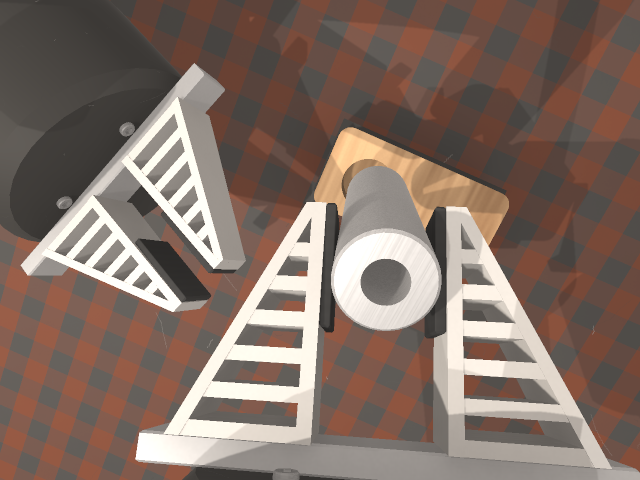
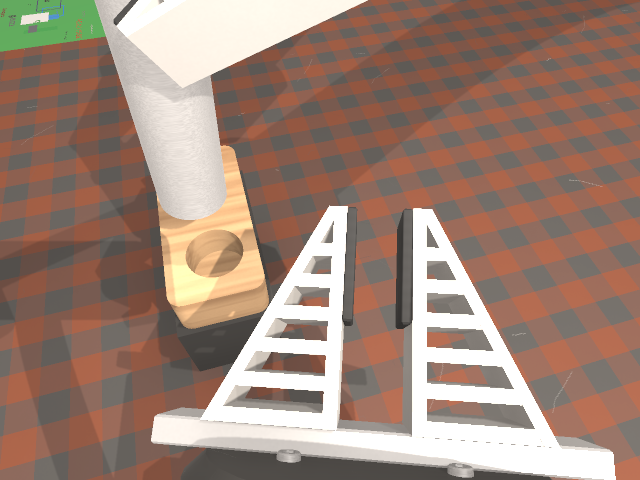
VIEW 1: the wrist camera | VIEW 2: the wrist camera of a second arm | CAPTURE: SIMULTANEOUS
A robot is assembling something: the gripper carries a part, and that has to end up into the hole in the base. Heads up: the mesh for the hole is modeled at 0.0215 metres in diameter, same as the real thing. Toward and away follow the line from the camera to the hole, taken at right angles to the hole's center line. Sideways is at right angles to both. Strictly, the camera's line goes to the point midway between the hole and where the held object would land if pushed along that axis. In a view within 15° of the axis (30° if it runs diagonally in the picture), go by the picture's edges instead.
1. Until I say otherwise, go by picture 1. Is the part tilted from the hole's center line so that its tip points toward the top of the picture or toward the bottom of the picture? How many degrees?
Up, 5 degrees
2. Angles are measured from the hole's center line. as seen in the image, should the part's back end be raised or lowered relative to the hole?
it should be raised.
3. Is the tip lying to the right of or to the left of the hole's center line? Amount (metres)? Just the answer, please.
Right, 0.0033 m
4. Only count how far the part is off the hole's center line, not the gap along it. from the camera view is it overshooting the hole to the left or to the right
to the right
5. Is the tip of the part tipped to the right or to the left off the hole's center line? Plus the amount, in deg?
0 degrees
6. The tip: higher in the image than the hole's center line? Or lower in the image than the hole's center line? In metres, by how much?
Lower, 0.0006 m
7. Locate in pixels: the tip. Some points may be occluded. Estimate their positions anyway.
(377, 196)
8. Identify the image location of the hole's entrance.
(367, 185)
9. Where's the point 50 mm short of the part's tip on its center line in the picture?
(381, 236)
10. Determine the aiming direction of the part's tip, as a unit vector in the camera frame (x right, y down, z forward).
[0.09, -0.29, 0.95]
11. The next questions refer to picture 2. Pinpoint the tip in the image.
(193, 194)
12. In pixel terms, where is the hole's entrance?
(214, 252)
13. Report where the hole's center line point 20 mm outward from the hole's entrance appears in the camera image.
(203, 220)
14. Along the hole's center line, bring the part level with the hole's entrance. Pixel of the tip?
(211, 246)
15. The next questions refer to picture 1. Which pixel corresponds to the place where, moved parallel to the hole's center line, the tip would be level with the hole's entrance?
(375, 186)
